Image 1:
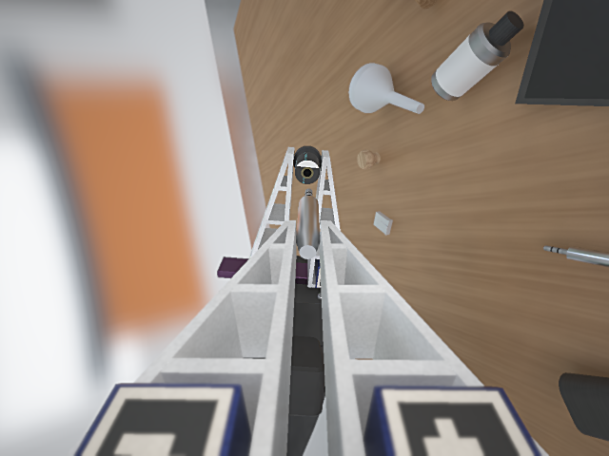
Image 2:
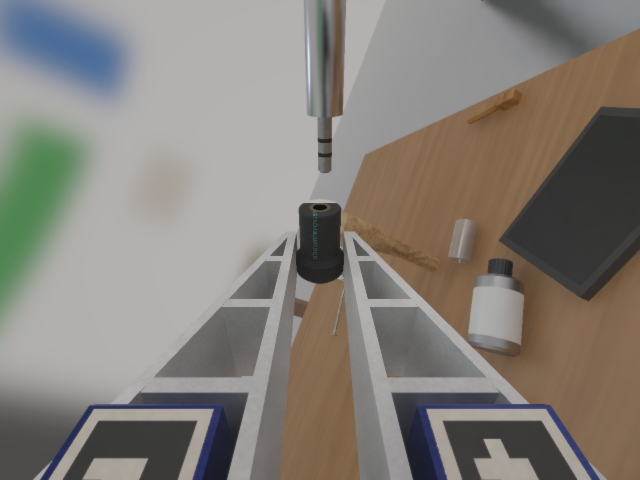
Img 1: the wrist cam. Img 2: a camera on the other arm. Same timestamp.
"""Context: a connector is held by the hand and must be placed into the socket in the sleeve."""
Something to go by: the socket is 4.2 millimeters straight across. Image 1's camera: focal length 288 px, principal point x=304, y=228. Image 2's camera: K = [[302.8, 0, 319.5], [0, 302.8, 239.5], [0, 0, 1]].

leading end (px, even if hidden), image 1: x=308, y=191
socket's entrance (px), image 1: x=307, y=172
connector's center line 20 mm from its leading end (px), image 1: x=308, y=210
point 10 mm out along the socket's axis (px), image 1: x=307, y=180
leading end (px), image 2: x=324, y=171
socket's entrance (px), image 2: x=320, y=207
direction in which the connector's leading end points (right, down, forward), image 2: [0.01, 0.85, 0.52]
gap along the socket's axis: 1.24 cm
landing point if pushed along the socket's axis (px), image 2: x=324, y=214
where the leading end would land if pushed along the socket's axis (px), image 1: x=308, y=181

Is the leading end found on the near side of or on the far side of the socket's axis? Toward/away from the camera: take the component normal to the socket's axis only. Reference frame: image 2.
near side

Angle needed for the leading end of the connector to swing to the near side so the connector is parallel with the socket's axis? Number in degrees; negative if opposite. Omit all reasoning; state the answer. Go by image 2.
0

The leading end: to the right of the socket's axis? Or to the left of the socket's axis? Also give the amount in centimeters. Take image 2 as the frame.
0.13 cm right

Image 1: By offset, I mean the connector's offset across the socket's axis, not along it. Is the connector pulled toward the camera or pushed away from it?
pushed

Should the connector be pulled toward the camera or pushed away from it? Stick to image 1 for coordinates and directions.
pulled

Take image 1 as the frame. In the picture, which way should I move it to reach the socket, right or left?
left

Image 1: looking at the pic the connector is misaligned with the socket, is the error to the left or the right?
to the right
